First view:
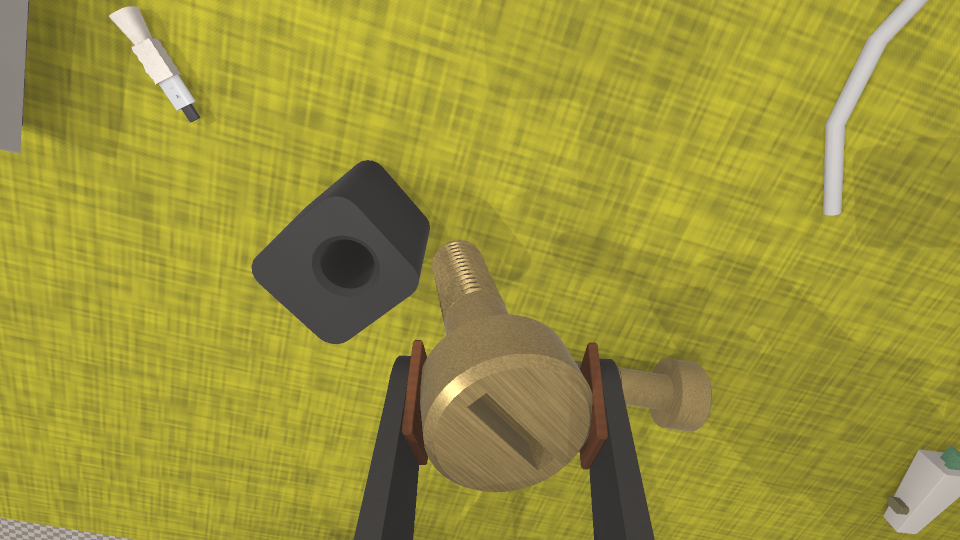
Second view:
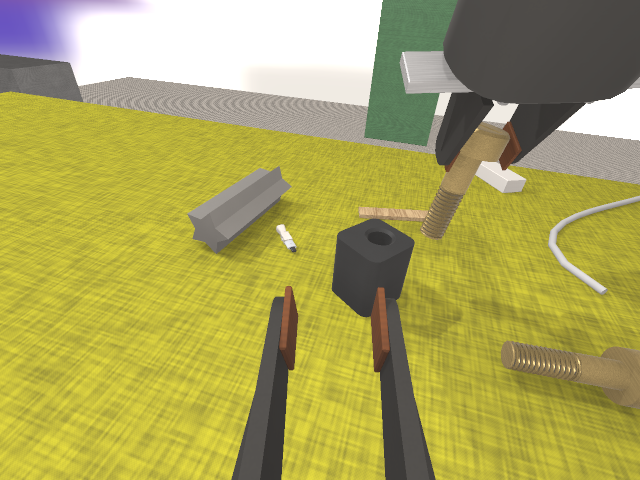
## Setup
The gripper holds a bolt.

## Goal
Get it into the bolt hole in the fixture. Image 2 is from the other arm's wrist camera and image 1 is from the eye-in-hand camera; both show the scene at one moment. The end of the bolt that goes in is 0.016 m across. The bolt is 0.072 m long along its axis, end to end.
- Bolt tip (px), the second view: [430, 233]
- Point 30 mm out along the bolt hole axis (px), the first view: [318, 317]
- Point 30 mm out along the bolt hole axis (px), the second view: [388, 196]
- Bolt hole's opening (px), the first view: [346, 267]
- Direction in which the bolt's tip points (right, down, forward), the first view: [-0.18, -0.42, 0.89]
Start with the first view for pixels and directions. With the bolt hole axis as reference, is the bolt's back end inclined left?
No
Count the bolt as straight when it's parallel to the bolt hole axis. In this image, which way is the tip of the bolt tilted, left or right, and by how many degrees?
Left, 8.3 degrees
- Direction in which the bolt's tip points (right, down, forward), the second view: [-0.21, 0.80, 0.56]
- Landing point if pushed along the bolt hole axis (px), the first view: [457, 260]
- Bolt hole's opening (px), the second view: [380, 236]
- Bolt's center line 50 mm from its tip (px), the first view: [488, 358]
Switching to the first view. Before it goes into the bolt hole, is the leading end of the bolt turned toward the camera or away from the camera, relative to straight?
away
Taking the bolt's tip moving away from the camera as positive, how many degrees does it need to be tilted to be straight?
-3.2°
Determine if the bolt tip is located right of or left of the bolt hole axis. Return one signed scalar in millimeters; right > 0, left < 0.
31.8
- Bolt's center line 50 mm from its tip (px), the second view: [464, 164]
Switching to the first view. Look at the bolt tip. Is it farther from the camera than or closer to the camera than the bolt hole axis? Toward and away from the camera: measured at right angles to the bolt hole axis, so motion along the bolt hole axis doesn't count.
Closer
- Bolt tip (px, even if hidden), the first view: [457, 263]
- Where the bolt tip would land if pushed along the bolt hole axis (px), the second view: [429, 236]
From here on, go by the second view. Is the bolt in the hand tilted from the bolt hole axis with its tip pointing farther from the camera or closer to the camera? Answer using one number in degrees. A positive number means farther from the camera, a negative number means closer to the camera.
-3.4
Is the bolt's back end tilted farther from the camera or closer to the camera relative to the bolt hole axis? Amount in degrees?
Farther, 3.4°
